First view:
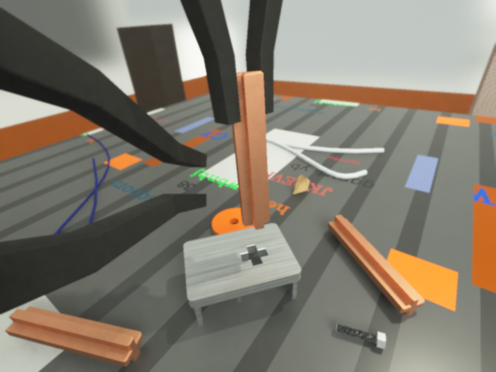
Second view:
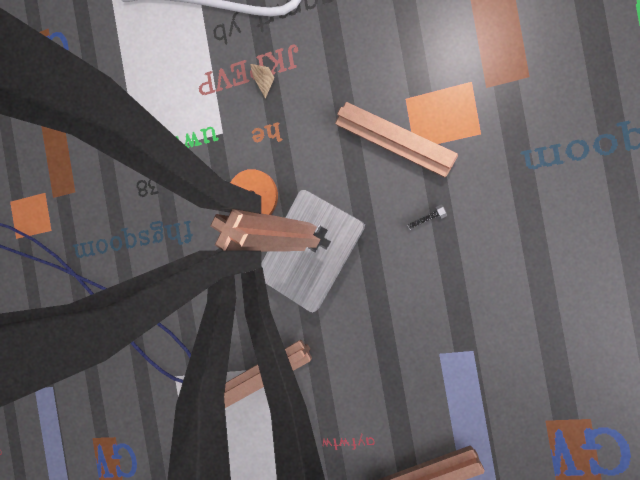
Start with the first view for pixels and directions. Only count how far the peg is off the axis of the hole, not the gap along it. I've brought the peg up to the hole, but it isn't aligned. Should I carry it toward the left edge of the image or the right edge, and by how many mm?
The left edge, 3 mm
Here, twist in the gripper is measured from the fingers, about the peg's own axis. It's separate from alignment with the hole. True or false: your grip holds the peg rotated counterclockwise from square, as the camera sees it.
False
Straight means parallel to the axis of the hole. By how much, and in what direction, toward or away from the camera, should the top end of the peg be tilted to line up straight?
6° toward the camera
